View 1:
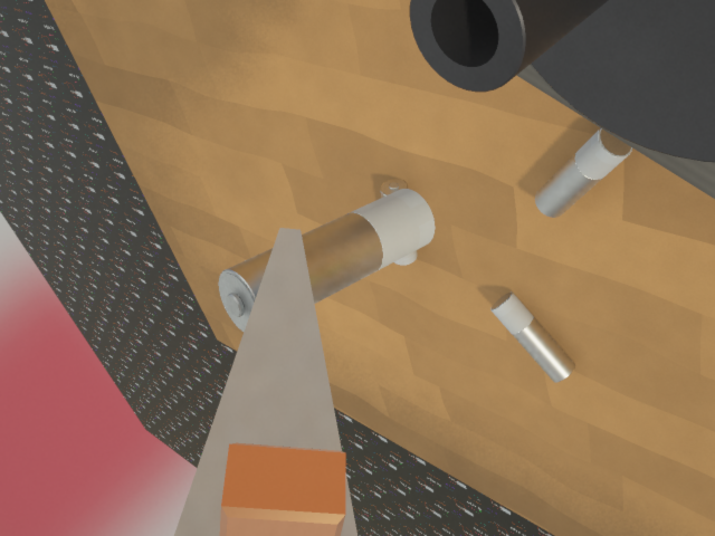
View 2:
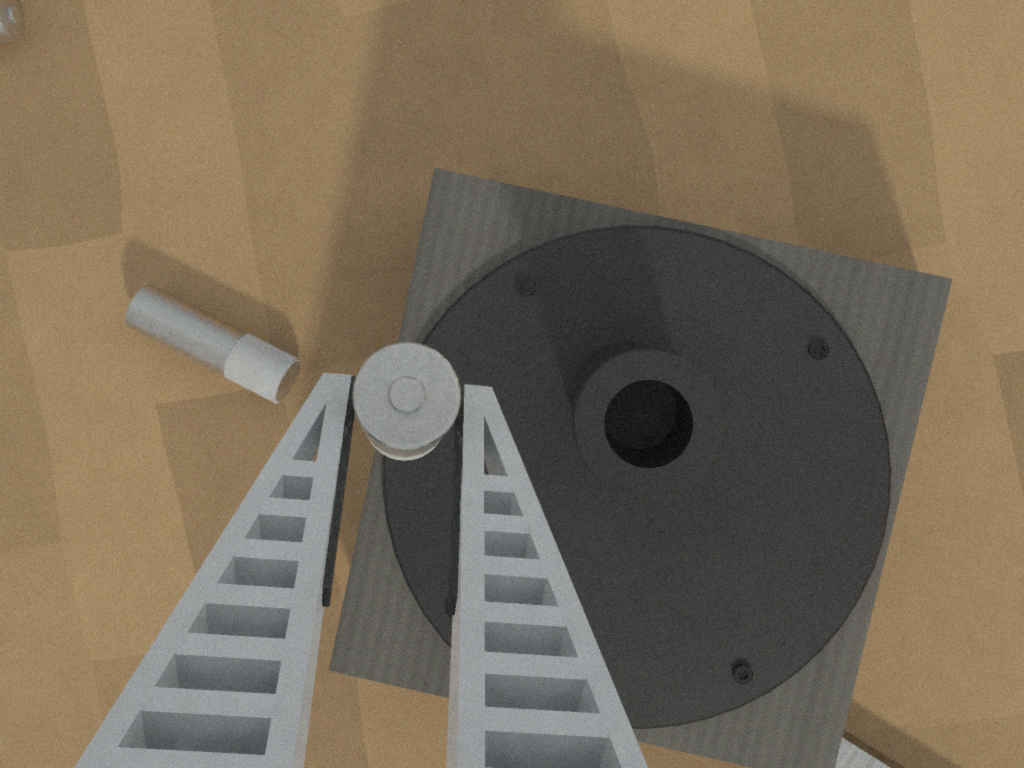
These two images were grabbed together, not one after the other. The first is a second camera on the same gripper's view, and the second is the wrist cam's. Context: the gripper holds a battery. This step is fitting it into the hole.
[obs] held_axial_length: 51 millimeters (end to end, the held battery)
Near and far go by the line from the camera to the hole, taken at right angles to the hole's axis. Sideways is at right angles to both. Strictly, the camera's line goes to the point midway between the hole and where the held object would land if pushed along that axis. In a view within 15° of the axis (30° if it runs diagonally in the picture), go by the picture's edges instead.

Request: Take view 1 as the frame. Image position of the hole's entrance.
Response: [463, 29]

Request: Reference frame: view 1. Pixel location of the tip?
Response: [413, 217]

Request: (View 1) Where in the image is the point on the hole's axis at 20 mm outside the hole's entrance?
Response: [404, 70]

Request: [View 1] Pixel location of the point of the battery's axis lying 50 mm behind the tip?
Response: [238, 303]

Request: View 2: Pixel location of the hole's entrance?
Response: [648, 424]

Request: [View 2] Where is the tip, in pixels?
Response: [404, 419]

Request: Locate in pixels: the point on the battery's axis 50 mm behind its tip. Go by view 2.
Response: [406, 395]

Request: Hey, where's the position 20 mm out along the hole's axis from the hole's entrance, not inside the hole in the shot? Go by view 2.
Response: [657, 435]

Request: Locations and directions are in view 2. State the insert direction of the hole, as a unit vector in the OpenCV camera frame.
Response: [0.05, -0.06, 1.00]

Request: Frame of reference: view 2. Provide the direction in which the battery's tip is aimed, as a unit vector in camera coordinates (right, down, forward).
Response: [-0.10, 0.09, 0.99]

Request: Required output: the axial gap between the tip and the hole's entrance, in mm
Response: 12.0 mm

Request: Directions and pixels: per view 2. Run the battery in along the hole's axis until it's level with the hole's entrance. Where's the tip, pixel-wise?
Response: [413, 413]

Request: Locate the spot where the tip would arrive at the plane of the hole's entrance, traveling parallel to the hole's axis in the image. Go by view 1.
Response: [442, 191]

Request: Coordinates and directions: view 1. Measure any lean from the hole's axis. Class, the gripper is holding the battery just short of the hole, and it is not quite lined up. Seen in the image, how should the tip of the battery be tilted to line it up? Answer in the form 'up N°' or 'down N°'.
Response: up 12°

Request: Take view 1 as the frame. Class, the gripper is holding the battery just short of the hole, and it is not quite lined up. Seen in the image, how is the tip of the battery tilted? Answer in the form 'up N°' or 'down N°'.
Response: down 12°

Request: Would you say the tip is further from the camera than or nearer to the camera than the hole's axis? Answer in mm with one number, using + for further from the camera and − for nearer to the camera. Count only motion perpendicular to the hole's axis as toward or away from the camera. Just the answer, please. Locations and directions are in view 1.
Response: 35.4

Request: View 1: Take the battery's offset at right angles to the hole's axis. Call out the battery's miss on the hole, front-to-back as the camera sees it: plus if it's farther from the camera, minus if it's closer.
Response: +35.4 mm

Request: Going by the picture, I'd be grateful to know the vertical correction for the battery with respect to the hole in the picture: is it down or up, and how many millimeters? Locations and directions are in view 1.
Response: Up, 24.8 mm

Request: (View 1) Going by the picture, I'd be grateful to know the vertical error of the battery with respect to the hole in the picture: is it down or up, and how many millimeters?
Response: Down, 24.8 mm

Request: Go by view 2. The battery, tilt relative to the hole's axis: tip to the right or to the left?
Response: Left

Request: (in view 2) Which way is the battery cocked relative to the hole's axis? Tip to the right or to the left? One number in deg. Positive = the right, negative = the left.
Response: -8
